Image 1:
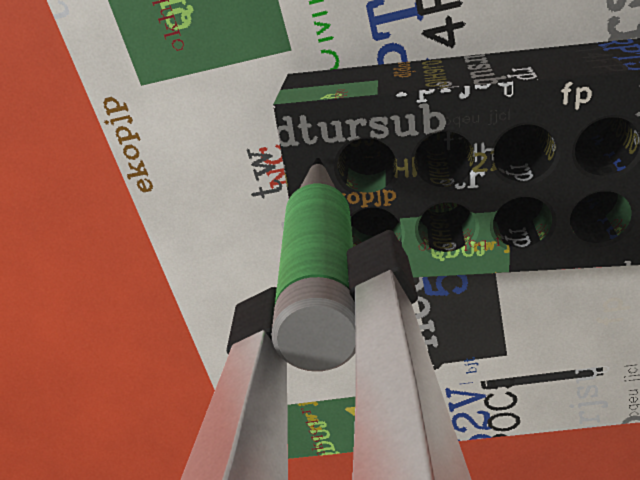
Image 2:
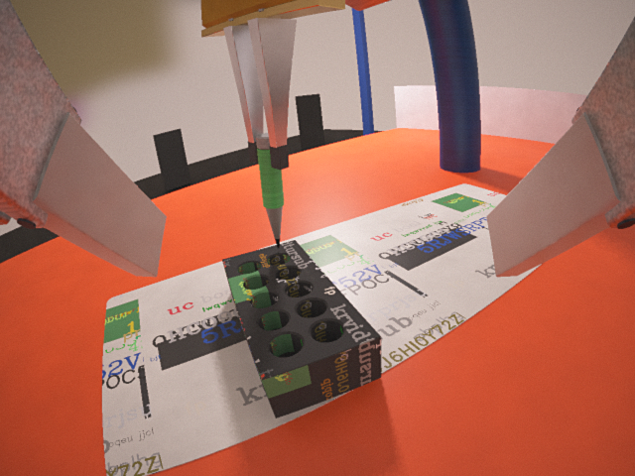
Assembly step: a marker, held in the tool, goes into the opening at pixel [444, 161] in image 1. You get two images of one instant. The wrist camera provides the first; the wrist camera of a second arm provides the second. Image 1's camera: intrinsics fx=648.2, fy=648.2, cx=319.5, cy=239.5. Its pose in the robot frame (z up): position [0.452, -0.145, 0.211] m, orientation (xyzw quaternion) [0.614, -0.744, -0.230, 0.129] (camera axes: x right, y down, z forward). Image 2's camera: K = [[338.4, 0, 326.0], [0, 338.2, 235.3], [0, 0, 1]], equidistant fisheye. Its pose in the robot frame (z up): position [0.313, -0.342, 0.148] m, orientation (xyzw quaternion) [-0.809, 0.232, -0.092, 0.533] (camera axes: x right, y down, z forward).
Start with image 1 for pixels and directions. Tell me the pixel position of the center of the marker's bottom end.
(317, 160)
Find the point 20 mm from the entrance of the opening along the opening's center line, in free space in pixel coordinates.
(450, 191)
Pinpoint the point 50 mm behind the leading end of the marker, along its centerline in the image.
(317, 237)
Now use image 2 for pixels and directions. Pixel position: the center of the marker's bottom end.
(278, 247)
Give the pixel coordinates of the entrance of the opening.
(287, 272)
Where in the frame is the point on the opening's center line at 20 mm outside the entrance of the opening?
(282, 246)
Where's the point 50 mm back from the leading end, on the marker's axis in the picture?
(272, 187)
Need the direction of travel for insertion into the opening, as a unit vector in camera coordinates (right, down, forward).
[0.10, 0.90, 0.42]
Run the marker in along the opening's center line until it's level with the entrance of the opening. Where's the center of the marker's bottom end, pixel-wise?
(278, 250)
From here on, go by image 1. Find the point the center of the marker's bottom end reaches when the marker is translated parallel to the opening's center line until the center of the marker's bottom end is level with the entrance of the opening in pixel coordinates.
(318, 157)
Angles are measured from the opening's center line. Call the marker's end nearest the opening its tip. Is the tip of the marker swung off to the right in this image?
No.
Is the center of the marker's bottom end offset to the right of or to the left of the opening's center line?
Left
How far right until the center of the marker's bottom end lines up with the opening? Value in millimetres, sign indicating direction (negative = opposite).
37
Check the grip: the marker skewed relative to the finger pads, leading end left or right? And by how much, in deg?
0°
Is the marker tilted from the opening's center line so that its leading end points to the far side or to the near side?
Far side
